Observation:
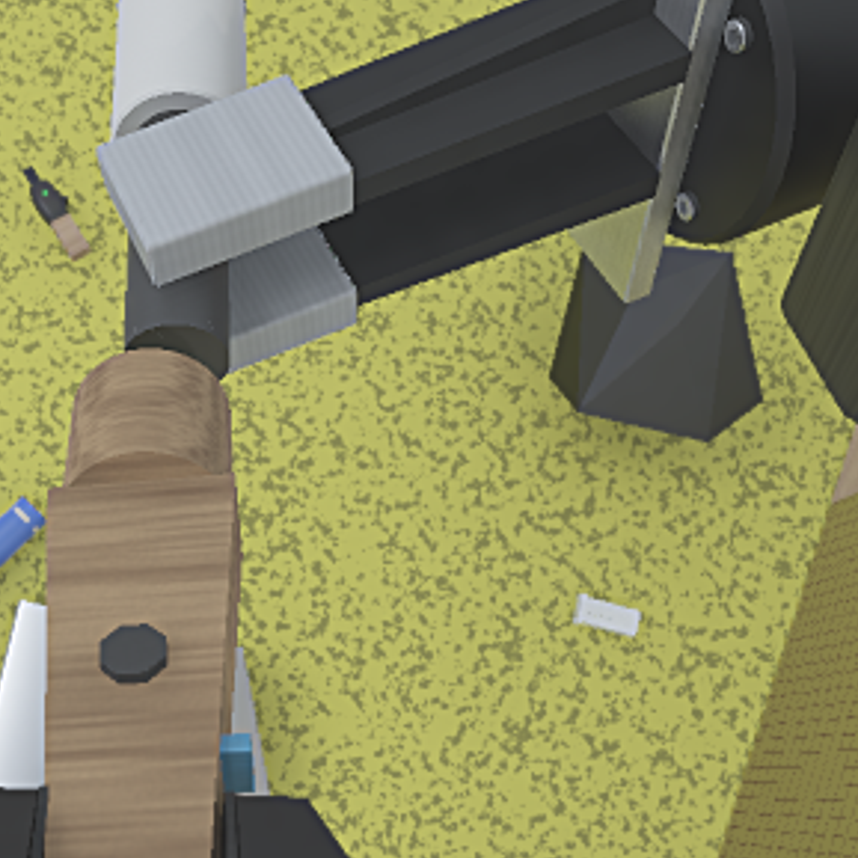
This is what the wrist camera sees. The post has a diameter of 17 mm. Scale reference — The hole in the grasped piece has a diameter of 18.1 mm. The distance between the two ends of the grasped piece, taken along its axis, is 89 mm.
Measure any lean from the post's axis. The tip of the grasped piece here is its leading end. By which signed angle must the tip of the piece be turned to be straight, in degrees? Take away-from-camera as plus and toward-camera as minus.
-16°
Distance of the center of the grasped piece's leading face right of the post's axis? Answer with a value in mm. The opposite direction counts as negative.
-4
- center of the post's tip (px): [176, 362]
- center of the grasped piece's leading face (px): [151, 415]
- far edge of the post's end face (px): [175, 396]
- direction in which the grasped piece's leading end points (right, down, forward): [-0.01, -0.69, 0.73]
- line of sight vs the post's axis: 49°
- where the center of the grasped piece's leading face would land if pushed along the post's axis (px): [153, 358]
